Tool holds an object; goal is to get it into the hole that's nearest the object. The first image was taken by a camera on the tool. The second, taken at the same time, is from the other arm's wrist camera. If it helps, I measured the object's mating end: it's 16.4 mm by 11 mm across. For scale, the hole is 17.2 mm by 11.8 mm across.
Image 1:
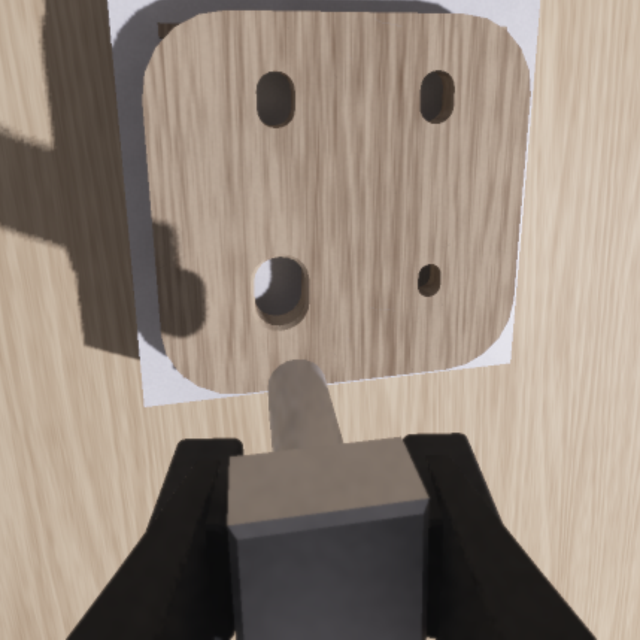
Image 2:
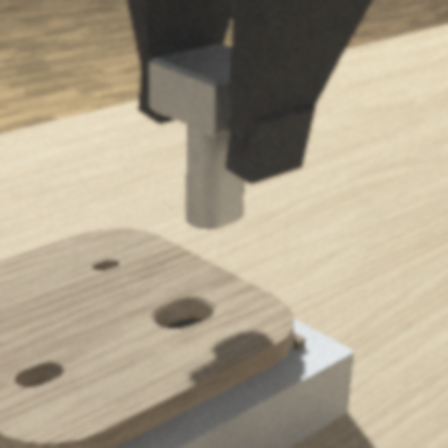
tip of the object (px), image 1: (297, 398)
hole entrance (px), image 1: (280, 293)
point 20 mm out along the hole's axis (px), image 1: (293, 334)
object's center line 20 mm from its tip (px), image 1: (311, 474)
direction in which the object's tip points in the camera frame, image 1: [-0.14, -0.20, 0.97]
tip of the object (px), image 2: (214, 216)
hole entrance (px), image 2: (184, 312)
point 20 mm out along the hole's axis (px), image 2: (182, 245)
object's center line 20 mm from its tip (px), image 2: (216, 144)
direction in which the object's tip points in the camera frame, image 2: [-0.02, 0.83, 0.55]
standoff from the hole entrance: 2.50 cm
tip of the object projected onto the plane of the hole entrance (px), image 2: (214, 299)
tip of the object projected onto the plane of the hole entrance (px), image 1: (280, 335)
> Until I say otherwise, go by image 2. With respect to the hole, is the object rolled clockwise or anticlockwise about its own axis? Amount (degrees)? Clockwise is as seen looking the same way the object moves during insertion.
1° anticlockwise
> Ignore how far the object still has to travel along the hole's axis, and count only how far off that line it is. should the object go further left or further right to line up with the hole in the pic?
further left
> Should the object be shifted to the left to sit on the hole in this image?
Yes
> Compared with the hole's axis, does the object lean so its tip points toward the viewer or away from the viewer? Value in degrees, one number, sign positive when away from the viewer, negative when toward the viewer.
3
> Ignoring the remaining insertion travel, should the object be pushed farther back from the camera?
No.
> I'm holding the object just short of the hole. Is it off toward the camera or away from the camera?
It's off away from the camera.
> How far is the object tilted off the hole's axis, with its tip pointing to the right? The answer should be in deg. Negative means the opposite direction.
-1
